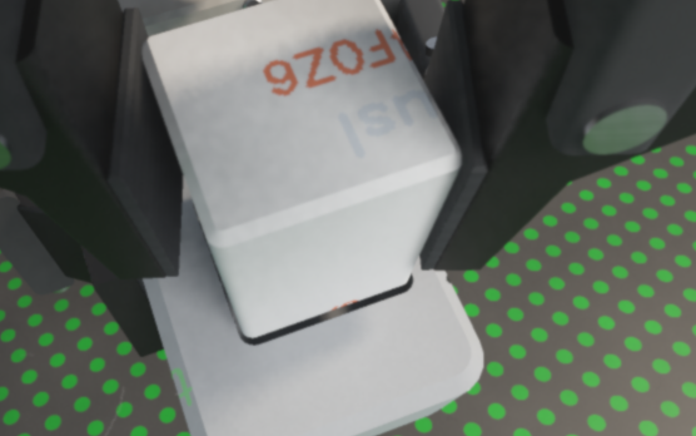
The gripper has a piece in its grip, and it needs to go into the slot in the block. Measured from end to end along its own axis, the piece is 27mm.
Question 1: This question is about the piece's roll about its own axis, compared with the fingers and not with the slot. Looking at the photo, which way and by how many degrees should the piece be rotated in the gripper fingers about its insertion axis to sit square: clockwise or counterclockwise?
clockwise, 19°

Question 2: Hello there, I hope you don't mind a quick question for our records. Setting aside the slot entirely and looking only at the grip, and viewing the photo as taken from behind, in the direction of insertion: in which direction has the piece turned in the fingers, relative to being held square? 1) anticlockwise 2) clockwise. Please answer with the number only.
1

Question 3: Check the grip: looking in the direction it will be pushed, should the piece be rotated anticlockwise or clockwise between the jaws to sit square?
It should be rotated clockwise between the jaws.
